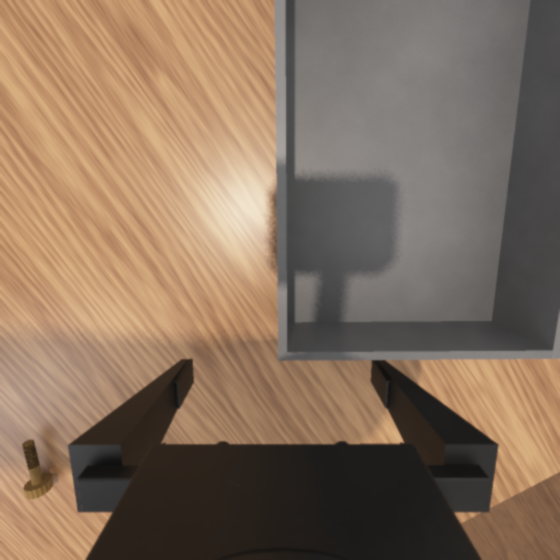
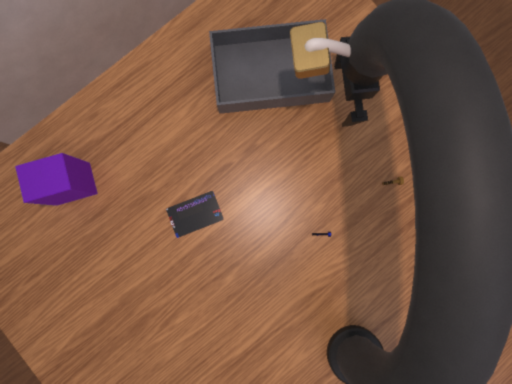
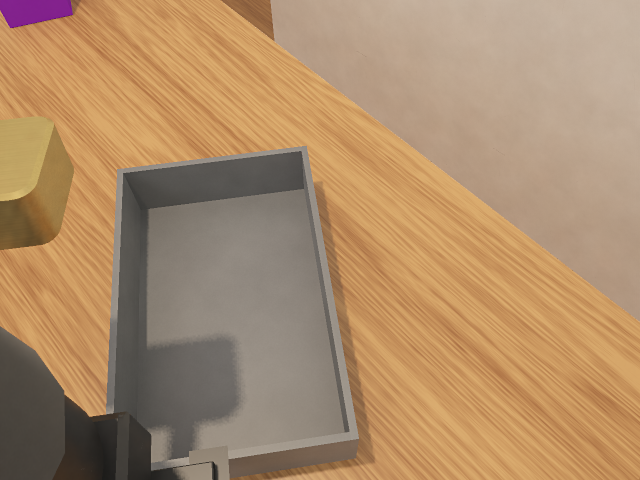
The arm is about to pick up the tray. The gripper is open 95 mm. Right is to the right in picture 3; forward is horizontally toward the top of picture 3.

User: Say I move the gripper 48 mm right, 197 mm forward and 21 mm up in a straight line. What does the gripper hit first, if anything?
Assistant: The tray
